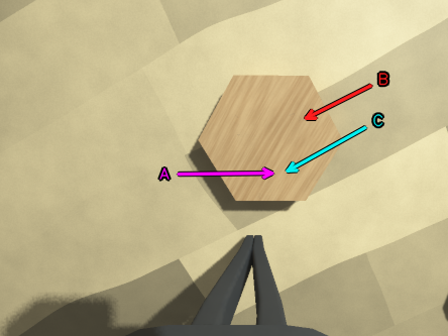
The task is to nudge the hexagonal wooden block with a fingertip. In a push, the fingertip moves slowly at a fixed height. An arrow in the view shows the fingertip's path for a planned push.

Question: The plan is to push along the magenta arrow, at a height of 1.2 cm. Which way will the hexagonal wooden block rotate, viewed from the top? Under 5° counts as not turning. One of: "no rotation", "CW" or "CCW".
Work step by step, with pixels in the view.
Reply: The push goes from (178, 174) to (271, 173).
In the view, it goes mostly right.
The center of mass is at (271, 139).
The push's line passes below the center of mass.
Pushing right, below the center of mass, turns it counterclockwise.
Answer: CCW
